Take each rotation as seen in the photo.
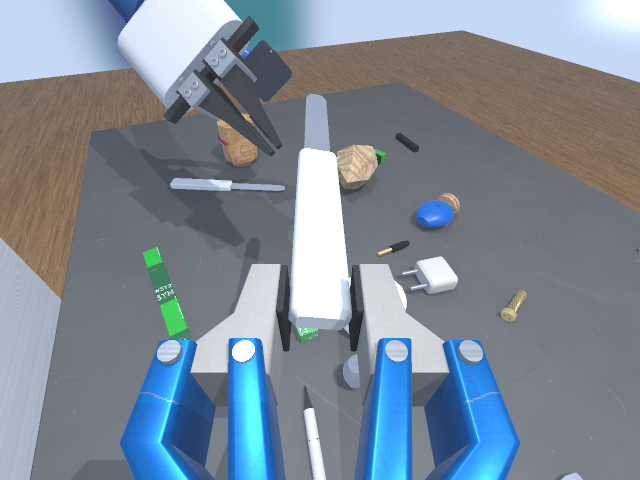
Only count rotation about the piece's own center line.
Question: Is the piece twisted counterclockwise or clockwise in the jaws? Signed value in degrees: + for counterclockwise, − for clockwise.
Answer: -11
